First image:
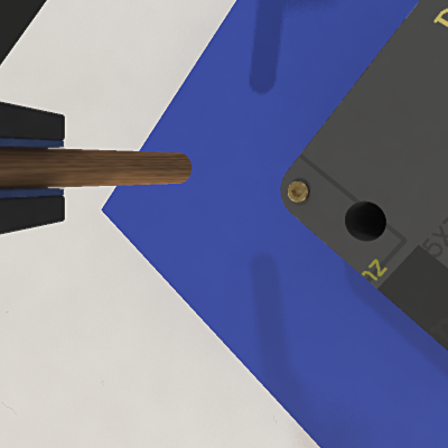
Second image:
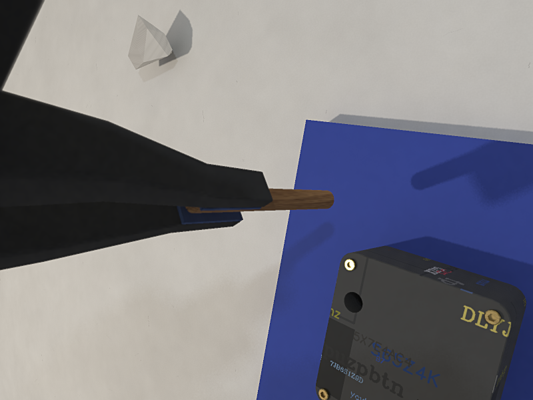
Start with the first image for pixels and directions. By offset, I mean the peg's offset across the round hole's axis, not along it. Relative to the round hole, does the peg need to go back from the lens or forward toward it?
Forward toward the lens, 42 mm.

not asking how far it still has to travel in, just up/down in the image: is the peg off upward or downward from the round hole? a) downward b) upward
b

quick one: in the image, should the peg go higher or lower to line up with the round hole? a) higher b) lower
b
